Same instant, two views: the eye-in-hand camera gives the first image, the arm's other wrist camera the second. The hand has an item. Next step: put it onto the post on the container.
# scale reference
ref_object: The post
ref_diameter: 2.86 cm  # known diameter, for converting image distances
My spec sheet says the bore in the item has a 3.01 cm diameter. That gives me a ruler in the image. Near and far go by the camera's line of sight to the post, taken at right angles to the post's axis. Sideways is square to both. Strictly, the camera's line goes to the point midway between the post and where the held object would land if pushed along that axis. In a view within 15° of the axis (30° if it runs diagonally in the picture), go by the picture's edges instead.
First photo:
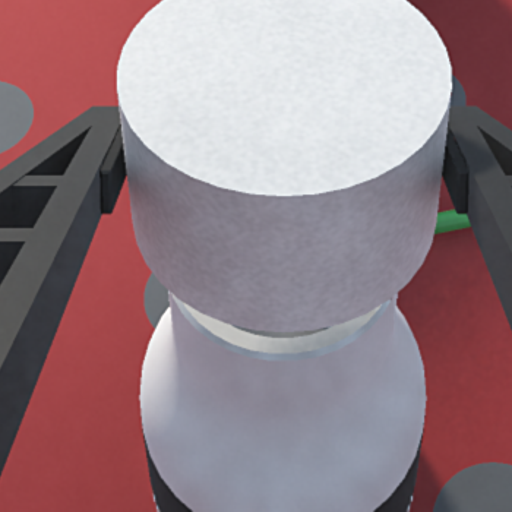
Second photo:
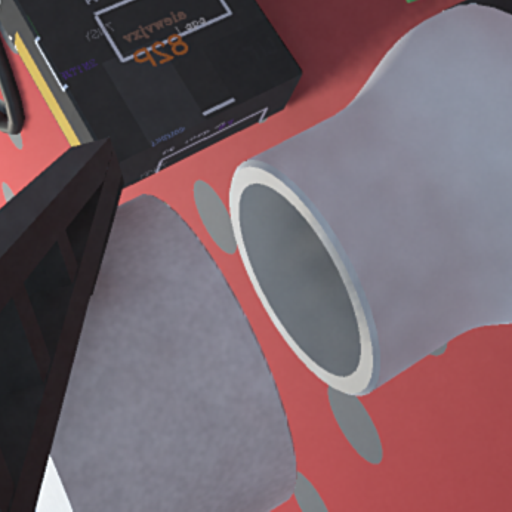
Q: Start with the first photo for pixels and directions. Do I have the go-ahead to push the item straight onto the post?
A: Not yet. Swing the item's back end 3 degrees toward the viewer, pivoting on its leading end. Move the item 0.27 cm away from the viewer. Then slide it straight on.
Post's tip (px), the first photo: [282, 252]
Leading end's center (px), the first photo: [284, 204]
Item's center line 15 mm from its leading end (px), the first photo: [284, 109]
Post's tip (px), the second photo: [296, 279]
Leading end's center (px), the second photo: [209, 343]
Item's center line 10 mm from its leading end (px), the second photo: [124, 389]
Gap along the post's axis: 1.29 cm
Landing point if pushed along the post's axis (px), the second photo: [308, 285]
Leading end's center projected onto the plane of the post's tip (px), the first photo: [284, 271]
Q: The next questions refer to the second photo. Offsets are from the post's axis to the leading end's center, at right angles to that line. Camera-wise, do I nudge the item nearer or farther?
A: farther
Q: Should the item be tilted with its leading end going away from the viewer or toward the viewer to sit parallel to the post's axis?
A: Away
